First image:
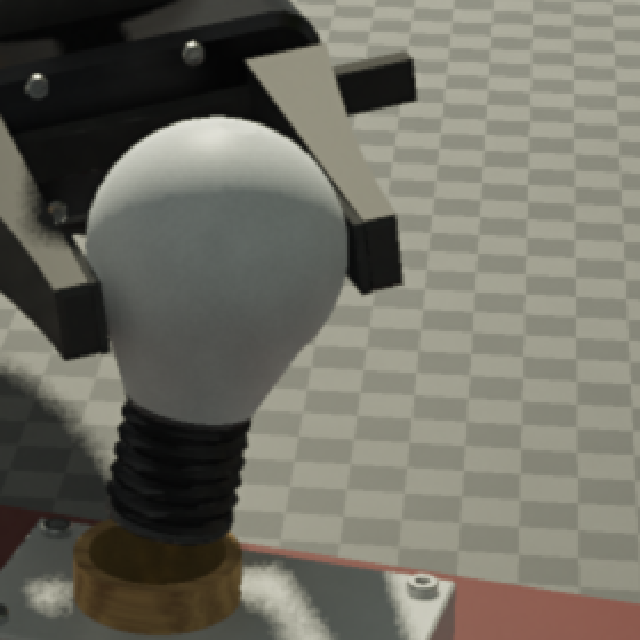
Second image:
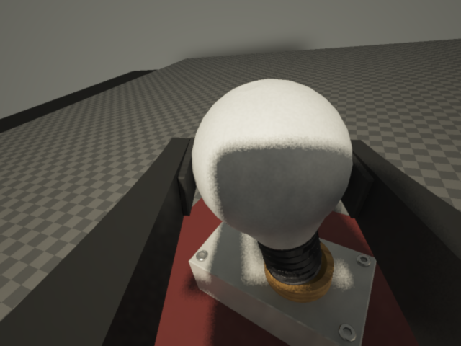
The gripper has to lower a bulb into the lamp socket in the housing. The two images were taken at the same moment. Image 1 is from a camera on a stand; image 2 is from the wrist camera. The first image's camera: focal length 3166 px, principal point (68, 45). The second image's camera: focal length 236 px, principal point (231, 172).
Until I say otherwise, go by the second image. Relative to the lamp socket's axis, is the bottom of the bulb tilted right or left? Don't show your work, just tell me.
Right
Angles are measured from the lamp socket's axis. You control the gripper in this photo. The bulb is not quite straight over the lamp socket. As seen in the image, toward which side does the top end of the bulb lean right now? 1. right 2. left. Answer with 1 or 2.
2
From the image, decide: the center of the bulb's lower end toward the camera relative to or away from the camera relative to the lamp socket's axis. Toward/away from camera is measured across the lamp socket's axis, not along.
Toward
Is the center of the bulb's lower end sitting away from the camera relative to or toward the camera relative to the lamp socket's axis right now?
Toward
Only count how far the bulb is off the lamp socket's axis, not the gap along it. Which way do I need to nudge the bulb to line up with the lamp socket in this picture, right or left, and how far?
Right, 2 mm
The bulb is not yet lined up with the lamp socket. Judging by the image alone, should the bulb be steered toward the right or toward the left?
Toward the right
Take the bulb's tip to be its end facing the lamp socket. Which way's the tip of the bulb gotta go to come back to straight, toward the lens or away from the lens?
Toward
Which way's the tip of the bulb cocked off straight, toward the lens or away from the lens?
Away
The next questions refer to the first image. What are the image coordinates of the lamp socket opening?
(157, 551)
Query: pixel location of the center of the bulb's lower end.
(168, 518)
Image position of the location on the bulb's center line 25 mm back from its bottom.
(189, 400)
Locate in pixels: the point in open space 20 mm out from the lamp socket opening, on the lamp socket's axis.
(157, 458)
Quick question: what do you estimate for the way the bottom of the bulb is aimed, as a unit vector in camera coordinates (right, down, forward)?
[-0.15, 0.95, 0.28]
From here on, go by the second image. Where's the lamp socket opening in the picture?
(297, 258)
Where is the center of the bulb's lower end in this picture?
(292, 259)
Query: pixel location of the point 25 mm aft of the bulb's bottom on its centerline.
(283, 223)
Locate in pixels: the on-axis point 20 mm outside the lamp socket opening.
(299, 230)
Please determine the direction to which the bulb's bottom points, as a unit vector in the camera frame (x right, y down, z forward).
[0.29, 0.79, 0.54]
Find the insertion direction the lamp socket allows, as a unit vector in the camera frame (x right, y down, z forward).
[0.12, 0.82, 0.56]
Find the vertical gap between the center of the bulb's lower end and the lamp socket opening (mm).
5 mm
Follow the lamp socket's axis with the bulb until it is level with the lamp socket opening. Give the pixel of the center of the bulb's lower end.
(292, 266)
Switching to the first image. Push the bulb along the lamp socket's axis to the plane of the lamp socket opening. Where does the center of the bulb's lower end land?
(168, 540)
